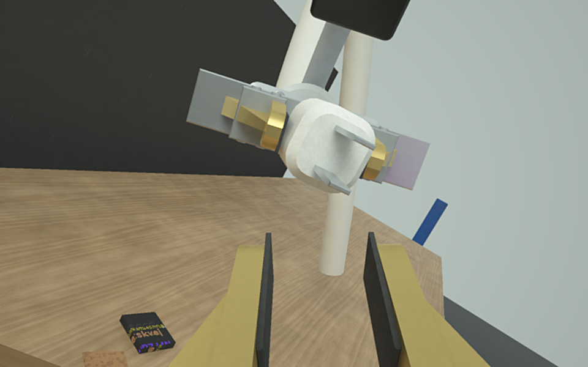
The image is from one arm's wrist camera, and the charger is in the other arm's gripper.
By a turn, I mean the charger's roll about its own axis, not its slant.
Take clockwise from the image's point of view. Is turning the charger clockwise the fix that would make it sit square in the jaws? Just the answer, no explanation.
no
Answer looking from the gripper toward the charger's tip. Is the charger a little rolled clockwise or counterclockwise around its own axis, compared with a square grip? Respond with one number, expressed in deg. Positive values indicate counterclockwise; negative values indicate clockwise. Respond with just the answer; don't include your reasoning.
10
